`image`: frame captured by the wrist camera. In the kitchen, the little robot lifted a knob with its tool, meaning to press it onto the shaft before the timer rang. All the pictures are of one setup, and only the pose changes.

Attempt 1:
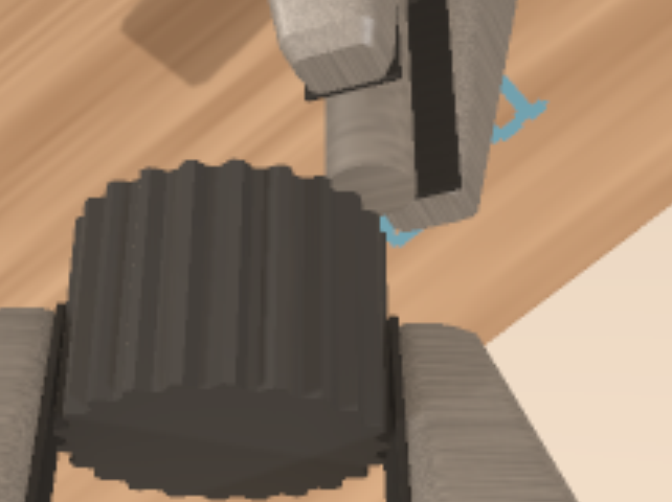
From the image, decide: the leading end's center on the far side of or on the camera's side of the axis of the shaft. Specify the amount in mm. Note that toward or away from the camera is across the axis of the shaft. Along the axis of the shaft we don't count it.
Camera's side, 0.8 mm
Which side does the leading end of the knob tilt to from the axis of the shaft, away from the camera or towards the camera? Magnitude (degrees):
Towards, 6°
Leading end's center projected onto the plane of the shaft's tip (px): [232, 184]
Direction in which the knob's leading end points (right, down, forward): [0.02, -0.84, 0.54]
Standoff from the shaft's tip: 4.9 mm

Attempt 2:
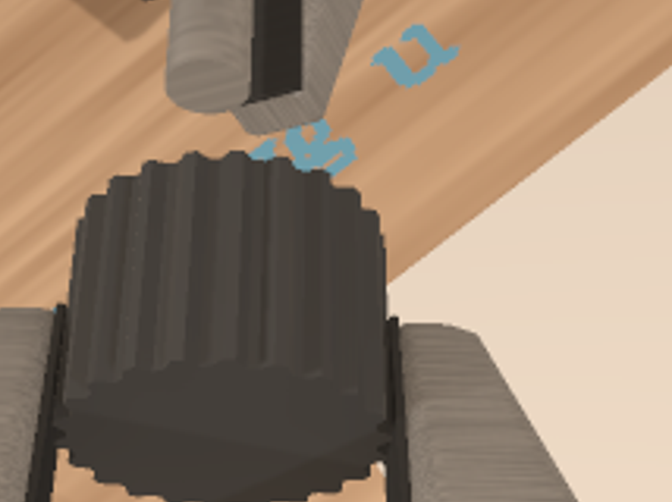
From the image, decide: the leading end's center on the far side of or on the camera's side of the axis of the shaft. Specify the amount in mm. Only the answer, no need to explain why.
0.0 mm
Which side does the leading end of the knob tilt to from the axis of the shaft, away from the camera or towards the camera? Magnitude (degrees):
0°
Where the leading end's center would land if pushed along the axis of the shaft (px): [237, 89]
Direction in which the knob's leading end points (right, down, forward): [0.02, -0.78, 0.62]
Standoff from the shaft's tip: 14.7 mm

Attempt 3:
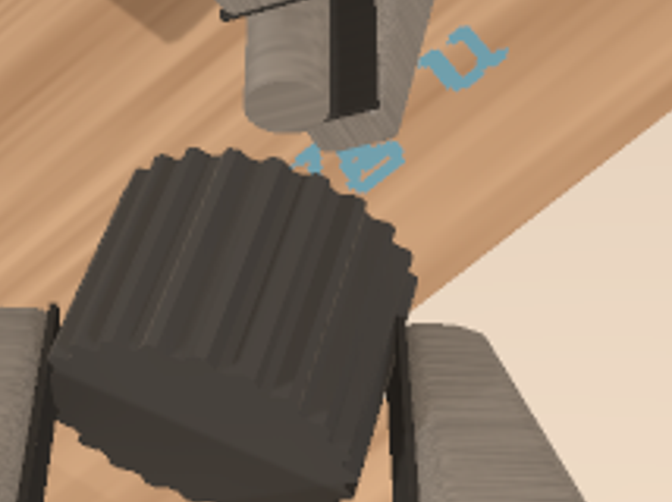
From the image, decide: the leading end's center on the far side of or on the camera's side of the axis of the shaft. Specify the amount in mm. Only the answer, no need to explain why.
Camera's side, 0.4 mm
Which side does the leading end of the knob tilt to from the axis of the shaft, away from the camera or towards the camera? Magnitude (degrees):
0°
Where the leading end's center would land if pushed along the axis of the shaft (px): [271, 105]
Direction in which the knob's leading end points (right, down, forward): [0.30, -0.75, 0.59]
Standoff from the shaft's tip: 13.4 mm

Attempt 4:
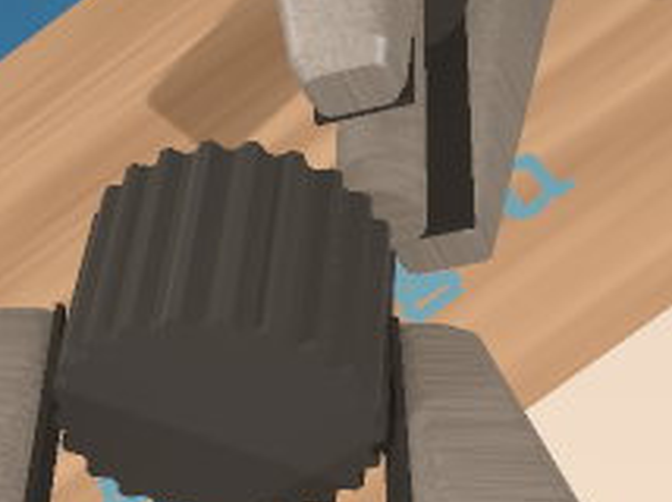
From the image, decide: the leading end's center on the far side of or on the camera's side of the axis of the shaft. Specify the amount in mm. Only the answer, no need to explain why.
Far side, 2.9 mm
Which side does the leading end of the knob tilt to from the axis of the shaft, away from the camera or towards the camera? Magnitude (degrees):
Away, 5°
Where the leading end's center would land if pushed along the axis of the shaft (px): [244, 237]
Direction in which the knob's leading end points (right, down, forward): [0.10, -0.67, 0.73]
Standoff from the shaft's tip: 1.2 mm

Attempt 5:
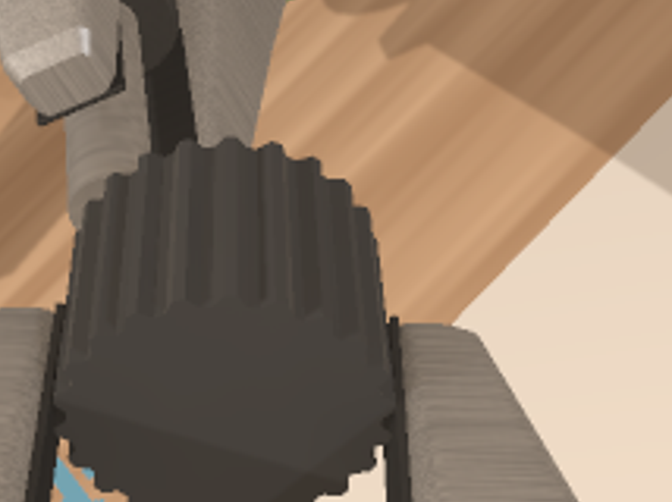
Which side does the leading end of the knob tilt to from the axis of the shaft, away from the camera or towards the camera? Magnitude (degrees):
Away, 3°
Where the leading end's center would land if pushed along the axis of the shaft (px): [217, 198]
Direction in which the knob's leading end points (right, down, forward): [-0.02, -0.60, 0.80]
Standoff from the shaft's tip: 6.4 mm

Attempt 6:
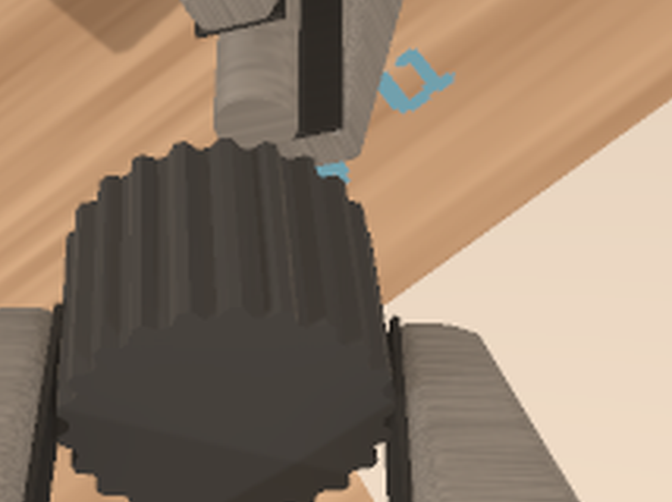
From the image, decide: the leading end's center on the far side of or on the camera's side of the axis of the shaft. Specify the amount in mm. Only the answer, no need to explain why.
Camera's side, 0.8 mm
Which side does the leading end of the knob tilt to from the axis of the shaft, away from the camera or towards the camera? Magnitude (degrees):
Away, 12°
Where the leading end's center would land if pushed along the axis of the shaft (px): [225, 118]
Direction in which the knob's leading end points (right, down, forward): [-0.07, -0.64, 0.77]
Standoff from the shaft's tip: 12.9 mm

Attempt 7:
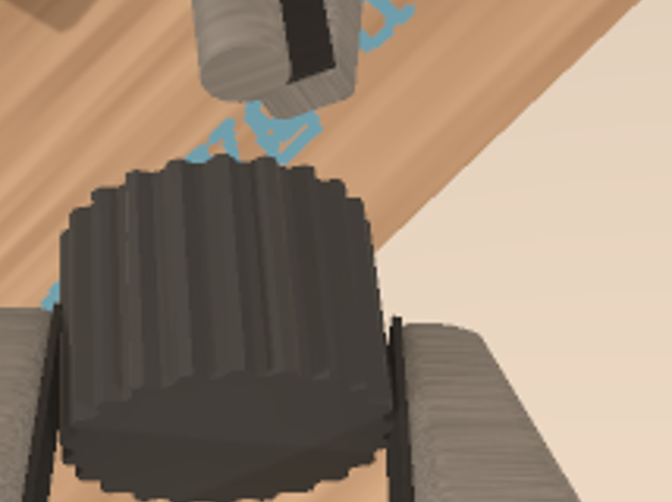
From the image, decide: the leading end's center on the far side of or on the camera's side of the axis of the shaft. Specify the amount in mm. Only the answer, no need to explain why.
Far side, 5.2 mm
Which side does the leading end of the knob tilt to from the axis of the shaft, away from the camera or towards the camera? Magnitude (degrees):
Towards, 2°
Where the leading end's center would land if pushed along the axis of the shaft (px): [202, 121]
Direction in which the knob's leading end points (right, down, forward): [-0.08, -0.81, 0.58]
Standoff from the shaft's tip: 11.1 mm

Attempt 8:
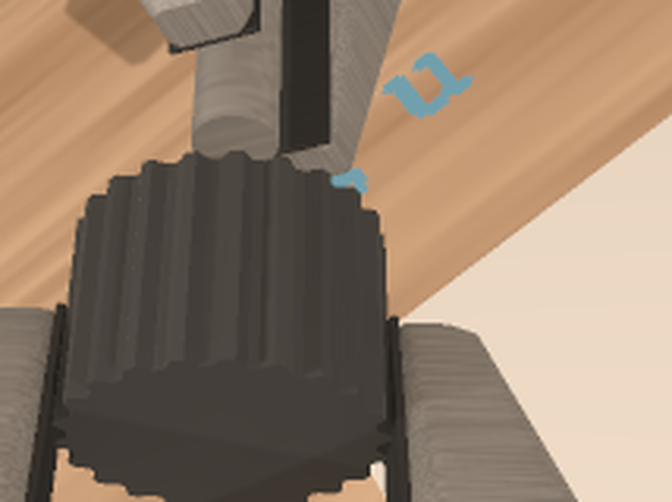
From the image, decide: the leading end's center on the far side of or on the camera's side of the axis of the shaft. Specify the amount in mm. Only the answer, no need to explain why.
0.0 mm
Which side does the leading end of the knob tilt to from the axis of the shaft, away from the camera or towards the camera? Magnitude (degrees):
0°
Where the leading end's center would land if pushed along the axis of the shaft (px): [234, 143]
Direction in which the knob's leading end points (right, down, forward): [0.02, -0.78, 0.62]
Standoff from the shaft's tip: 9.2 mm
